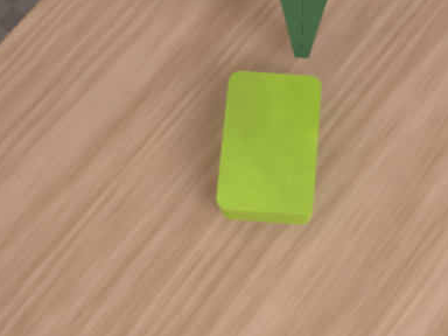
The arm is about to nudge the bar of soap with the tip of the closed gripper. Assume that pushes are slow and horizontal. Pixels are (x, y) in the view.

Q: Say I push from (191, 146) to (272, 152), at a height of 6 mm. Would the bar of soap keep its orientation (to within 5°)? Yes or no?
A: Yes
